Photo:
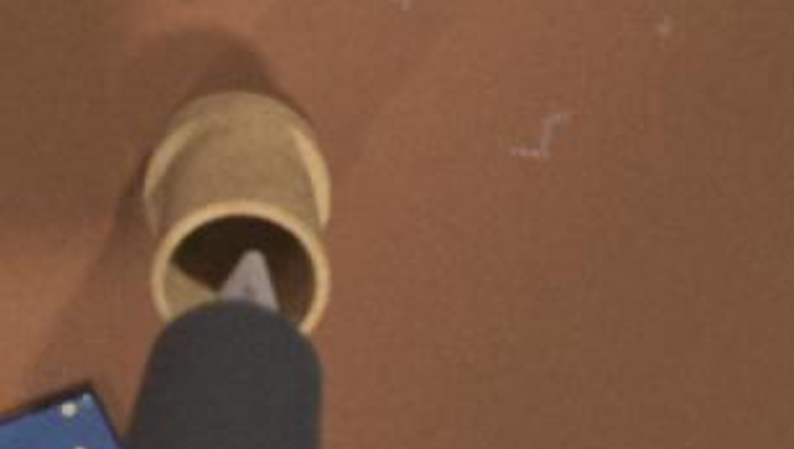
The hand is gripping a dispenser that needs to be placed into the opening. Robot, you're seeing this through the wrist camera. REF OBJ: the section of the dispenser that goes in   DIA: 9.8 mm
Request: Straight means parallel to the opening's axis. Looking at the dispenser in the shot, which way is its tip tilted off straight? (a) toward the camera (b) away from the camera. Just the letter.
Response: b
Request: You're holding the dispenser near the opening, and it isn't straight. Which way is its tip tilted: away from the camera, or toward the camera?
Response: away
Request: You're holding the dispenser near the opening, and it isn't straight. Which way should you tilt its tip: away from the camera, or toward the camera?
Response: toward
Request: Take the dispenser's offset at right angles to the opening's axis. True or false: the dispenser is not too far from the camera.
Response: True
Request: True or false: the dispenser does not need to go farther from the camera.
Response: False
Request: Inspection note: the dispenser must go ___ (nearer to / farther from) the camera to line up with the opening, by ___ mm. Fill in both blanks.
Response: Farther from, 9.0 mm
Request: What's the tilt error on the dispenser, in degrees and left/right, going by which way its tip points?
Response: 5° right
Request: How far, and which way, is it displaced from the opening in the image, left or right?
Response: 1.5 mm right
